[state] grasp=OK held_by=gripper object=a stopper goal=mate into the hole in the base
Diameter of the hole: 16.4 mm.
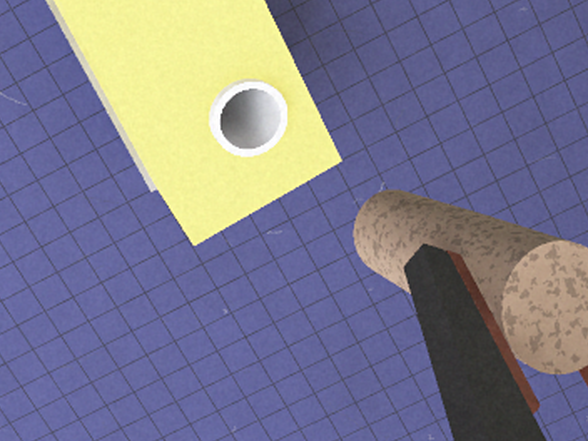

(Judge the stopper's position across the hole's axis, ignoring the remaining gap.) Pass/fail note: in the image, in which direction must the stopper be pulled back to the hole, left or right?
Right
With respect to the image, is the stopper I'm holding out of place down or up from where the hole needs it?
up
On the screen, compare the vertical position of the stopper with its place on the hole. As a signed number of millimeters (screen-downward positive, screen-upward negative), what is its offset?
-8 mm
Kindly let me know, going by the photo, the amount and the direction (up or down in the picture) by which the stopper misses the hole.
Up, 8 mm
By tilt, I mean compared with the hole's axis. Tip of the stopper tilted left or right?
Left
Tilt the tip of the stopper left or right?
Right
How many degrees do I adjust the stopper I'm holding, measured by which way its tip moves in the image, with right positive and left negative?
2.5°
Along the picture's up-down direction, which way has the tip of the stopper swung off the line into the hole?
Downward
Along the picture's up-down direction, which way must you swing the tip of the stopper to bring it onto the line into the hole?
Upward
